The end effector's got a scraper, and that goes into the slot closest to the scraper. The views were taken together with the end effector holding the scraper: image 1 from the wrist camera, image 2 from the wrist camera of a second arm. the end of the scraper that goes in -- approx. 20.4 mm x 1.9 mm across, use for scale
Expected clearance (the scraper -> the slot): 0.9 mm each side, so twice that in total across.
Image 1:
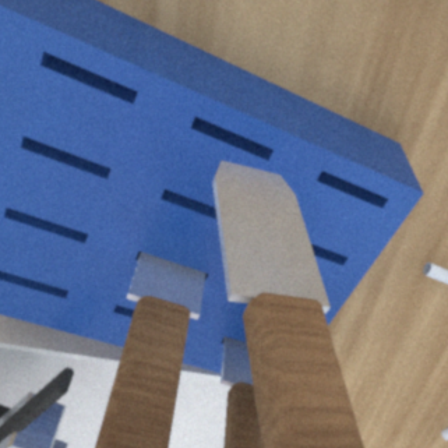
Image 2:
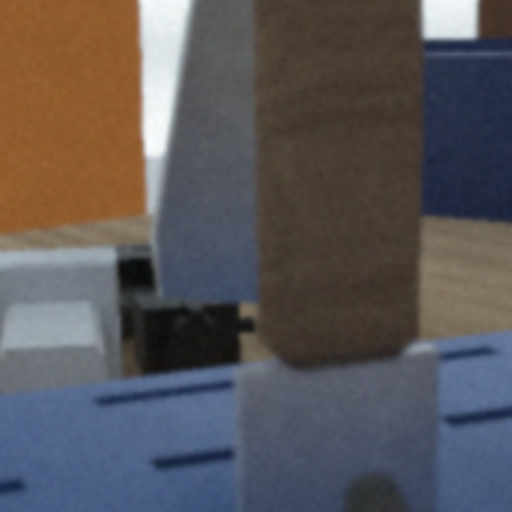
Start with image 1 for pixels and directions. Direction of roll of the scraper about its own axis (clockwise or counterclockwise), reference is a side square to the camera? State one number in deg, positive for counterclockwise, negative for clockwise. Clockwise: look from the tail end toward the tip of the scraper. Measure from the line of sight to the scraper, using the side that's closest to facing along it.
-30.9

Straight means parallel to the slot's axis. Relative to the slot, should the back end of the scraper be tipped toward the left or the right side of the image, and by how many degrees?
Toward the left side, 9.2 degrees

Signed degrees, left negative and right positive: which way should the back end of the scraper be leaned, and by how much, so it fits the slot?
-9.2°

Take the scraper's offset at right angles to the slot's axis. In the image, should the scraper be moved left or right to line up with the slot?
Left

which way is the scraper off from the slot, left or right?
right

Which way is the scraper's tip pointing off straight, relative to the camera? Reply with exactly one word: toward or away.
toward

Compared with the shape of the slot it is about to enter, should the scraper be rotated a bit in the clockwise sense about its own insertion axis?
Yes

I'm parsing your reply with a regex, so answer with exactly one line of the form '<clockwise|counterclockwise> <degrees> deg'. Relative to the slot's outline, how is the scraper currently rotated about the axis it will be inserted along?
counterclockwise 3.5 deg

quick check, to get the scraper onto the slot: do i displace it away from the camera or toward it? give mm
toward the camera, 1.9 mm

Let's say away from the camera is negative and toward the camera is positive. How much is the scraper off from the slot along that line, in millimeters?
-1.9 mm
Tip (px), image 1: (250, 169)
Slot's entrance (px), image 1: (232, 139)
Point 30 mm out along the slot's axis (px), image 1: (226, 199)
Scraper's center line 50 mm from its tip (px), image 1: (287, 329)
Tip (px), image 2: (214, 300)
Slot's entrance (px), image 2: (176, 391)
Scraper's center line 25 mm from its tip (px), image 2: (247, 111)
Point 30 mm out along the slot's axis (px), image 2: (170, 166)
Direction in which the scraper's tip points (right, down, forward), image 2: [-0.16, 0.97, 0.20]
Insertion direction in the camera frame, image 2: [0.03, 0.98, 0.21]
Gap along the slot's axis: 11.9 mm
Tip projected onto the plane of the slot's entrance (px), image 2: (215, 386)
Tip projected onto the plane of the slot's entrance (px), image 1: (251, 147)

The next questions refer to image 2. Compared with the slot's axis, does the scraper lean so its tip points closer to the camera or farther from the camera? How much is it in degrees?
Closer, 1.1°

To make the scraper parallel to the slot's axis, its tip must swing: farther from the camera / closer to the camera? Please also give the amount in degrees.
Farther, 1.1°
